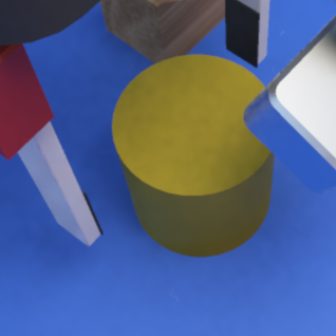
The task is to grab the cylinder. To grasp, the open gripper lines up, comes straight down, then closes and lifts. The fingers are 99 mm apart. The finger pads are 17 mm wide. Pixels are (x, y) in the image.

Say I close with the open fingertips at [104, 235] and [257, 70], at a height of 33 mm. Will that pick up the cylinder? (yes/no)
yes
